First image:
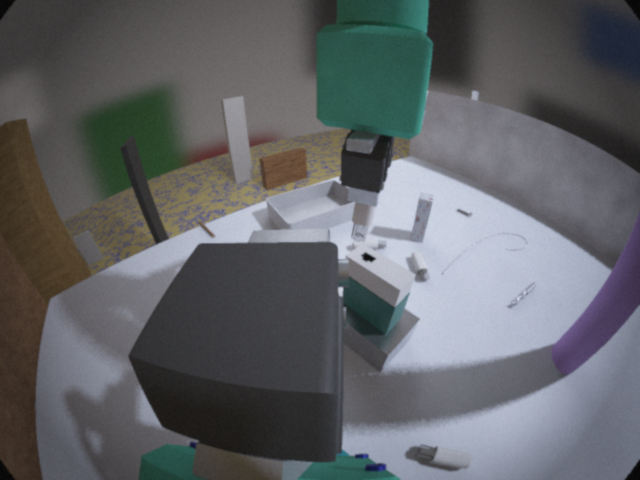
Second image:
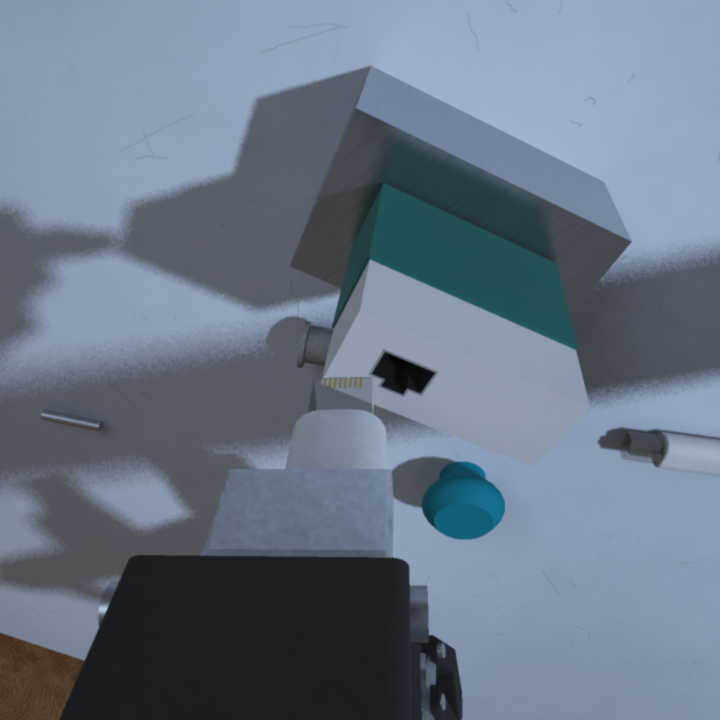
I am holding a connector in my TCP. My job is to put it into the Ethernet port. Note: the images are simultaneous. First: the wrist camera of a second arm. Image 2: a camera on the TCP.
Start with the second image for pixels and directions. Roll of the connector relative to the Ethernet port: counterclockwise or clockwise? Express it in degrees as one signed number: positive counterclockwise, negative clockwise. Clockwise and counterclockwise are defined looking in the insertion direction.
27
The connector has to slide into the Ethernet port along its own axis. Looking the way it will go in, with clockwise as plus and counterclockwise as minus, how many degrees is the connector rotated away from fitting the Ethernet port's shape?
-27°
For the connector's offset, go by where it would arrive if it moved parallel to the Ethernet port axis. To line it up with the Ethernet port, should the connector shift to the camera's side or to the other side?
the other side
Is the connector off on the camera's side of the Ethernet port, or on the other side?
the camera's side
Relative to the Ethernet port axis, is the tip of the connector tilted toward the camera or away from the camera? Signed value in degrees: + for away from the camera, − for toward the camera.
10
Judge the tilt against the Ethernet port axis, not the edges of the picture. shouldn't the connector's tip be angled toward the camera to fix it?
yes
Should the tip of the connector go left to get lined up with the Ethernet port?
no
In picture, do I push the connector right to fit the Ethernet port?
Yes
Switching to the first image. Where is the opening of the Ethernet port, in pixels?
(368, 257)
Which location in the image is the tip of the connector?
(358, 238)
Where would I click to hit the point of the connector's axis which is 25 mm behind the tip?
(364, 211)
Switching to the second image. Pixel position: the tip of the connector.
(344, 390)
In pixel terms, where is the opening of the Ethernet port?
(403, 373)
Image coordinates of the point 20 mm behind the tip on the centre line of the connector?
(338, 453)
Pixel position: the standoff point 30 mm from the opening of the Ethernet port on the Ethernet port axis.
(393, 480)
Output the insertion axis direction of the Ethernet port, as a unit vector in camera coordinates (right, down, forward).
[0.11, -0.63, 0.77]
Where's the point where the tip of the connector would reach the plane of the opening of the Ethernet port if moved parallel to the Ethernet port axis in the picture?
(351, 352)
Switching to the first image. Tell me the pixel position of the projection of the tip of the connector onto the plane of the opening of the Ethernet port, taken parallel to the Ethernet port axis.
(357, 250)
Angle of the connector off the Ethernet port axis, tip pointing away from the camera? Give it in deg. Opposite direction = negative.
-8
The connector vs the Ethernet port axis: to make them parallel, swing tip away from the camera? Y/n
yes
